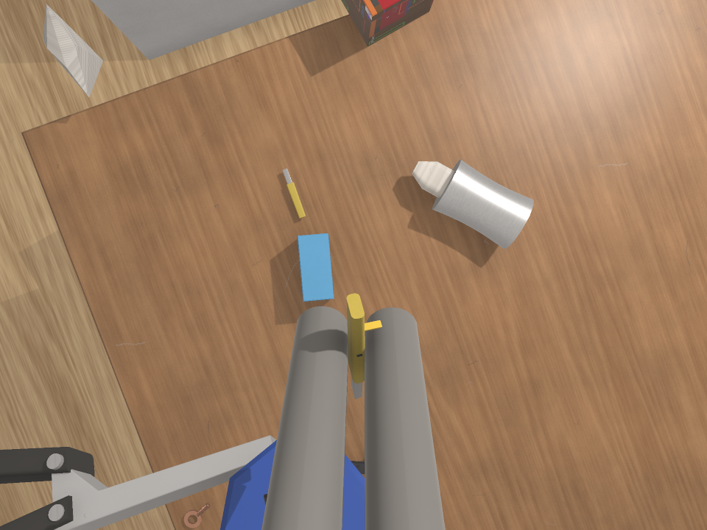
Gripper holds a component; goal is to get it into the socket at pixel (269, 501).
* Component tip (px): (357, 391)
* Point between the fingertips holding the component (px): (356, 339)
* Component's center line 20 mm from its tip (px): (356, 352)
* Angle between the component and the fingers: 66°
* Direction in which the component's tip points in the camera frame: [0.01, 0.58, 0.82]
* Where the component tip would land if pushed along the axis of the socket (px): (356, 425)
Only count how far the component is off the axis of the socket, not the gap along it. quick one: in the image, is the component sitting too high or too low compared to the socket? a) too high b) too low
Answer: a
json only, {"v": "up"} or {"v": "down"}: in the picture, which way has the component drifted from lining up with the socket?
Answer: {"v": "up"}
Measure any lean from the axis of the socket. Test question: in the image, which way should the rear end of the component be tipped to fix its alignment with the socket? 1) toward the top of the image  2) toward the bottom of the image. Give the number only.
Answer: 2
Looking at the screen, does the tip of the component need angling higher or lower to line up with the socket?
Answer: Higher
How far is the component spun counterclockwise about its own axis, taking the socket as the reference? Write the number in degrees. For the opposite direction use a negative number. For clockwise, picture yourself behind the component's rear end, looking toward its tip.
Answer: -5
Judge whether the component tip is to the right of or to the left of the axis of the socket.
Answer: Right
